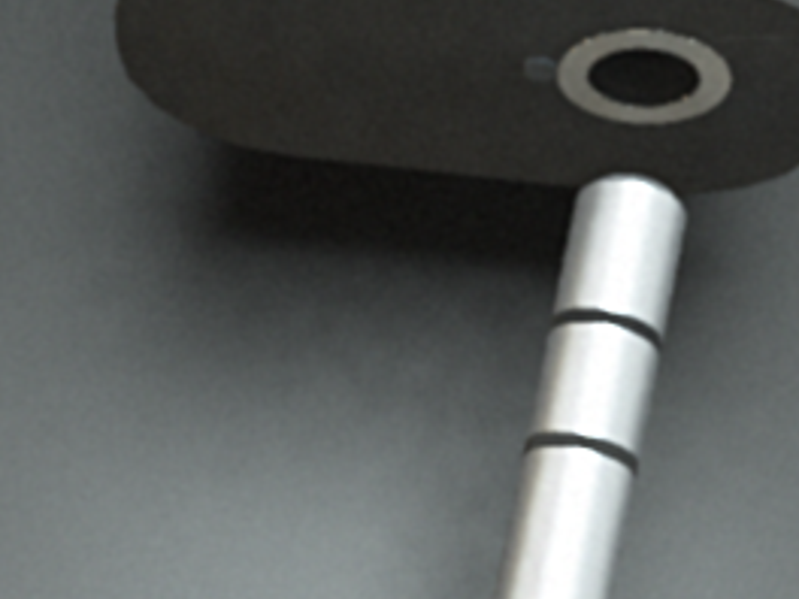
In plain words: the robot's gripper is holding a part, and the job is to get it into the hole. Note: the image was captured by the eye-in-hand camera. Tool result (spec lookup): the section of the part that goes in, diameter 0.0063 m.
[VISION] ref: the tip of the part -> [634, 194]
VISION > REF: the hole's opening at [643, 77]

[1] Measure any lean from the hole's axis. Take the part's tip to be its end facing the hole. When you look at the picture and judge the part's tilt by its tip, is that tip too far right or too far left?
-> The tip is too far right.

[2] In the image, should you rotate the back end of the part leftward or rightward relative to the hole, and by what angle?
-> Rightward, 8°

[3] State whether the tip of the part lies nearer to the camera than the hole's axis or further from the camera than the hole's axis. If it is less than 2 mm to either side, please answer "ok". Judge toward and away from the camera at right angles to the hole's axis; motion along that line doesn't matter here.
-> ok
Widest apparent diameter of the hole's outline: 115 px
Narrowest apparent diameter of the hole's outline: 61 px
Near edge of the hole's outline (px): [645, 46]
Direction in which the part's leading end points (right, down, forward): [0.20, -0.88, 0.43]
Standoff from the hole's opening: 8 mm
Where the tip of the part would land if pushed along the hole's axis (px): [639, 78]
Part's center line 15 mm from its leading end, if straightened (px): [623, 431]
